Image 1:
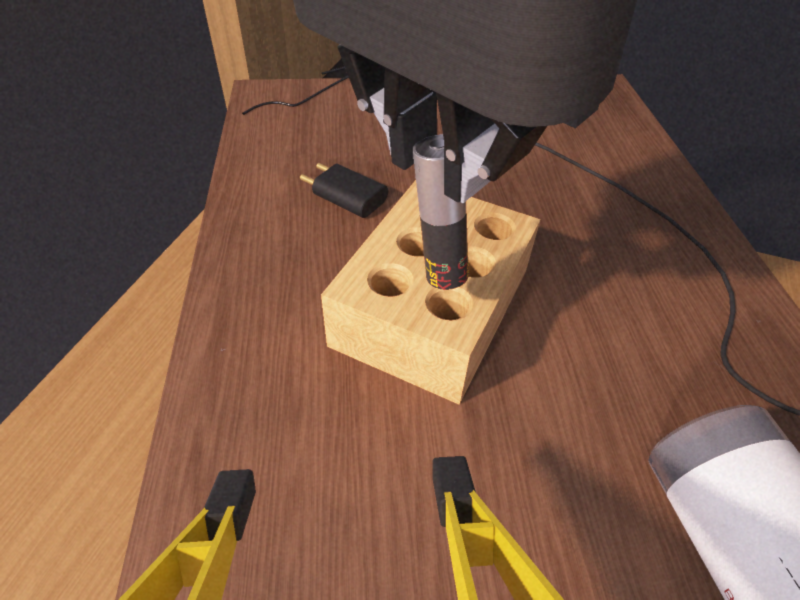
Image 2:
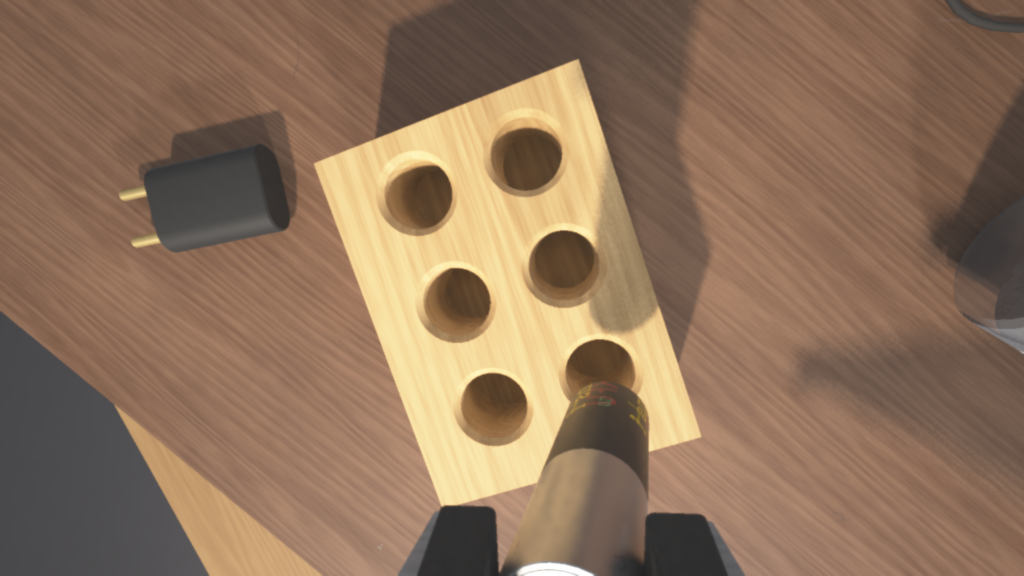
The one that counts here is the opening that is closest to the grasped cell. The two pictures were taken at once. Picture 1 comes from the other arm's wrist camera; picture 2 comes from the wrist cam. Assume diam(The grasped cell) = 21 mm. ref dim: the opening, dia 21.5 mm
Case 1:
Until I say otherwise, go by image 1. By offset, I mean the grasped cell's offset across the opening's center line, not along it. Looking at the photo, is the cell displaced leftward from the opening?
Yes
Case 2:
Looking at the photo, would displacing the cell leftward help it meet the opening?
No
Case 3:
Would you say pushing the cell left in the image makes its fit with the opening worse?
Yes
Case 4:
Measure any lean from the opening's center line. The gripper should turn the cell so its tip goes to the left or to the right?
So the tip goes to the left.
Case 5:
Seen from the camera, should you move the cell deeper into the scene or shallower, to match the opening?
Deeper
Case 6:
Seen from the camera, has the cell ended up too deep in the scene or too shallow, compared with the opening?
Too shallow
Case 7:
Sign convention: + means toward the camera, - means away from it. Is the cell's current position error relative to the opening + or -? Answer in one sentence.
The error is +.
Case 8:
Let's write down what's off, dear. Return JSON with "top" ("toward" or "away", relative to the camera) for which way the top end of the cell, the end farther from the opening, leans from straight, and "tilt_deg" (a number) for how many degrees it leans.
{"top": "away", "tilt_deg": 4}
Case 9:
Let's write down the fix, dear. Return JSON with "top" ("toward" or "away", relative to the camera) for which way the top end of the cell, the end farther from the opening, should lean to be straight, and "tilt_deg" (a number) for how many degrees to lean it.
{"top": "toward", "tilt_deg": 4}
